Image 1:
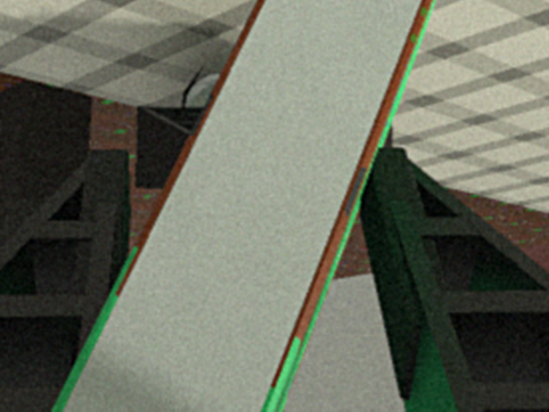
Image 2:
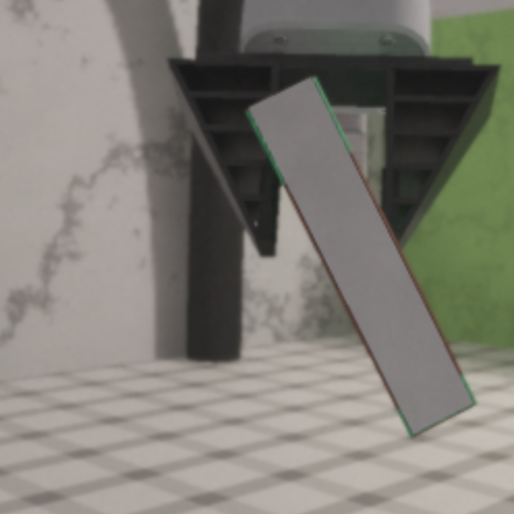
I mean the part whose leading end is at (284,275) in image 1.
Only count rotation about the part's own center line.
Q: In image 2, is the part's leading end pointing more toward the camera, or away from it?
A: toward
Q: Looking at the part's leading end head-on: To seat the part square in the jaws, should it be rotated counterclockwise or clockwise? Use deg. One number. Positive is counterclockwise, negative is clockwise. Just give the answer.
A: -28
